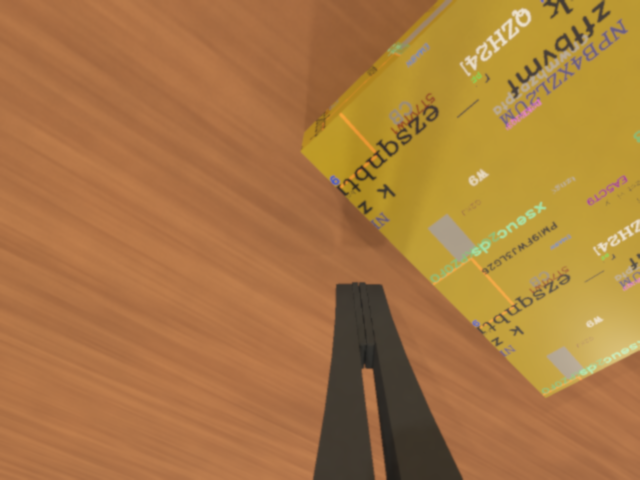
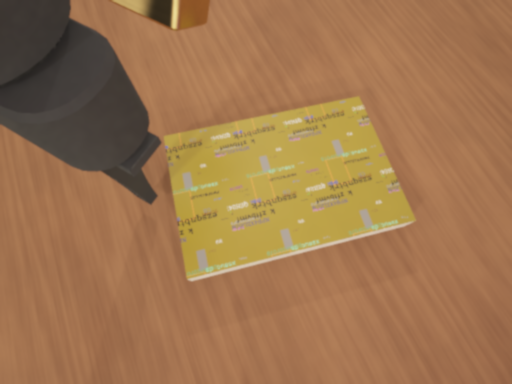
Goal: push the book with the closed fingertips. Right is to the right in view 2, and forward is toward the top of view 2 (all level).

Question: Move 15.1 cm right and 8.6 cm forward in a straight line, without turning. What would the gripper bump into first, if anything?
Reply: The book
